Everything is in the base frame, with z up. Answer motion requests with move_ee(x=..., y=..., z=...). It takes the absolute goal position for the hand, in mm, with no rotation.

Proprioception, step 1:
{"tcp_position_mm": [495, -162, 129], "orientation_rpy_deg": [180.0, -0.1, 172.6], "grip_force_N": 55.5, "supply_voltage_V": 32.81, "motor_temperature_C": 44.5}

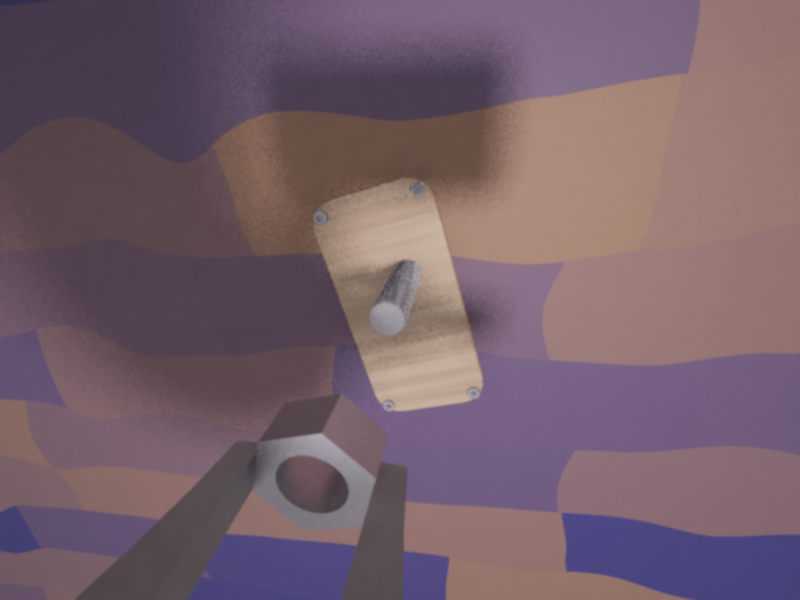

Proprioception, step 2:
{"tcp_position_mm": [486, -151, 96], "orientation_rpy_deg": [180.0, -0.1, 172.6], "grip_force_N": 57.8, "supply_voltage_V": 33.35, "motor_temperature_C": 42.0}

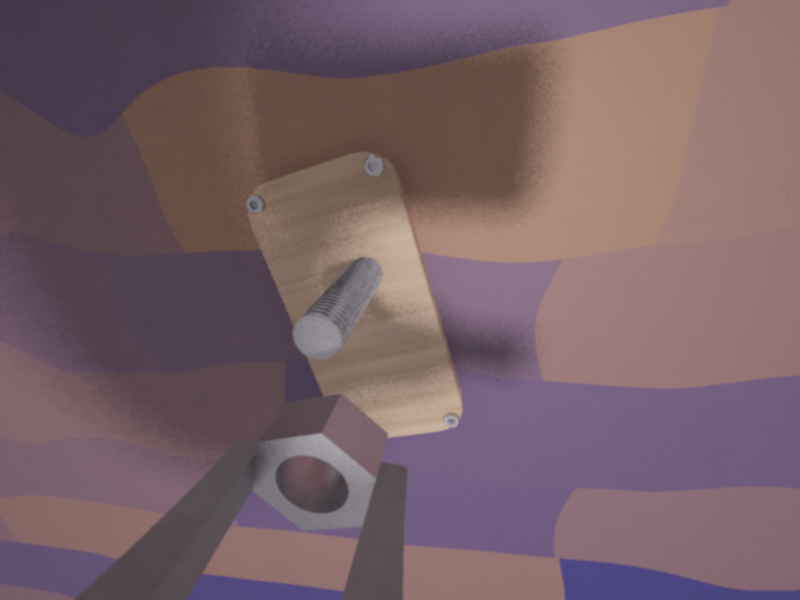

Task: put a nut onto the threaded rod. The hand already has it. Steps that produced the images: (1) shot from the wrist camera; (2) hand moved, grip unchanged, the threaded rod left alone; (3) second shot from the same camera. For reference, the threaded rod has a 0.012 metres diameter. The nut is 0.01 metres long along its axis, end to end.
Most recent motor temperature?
42.0 C
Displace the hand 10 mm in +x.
move_ee(x=496, y=-151, z=96)
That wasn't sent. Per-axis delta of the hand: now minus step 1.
[-9, 11, -33]
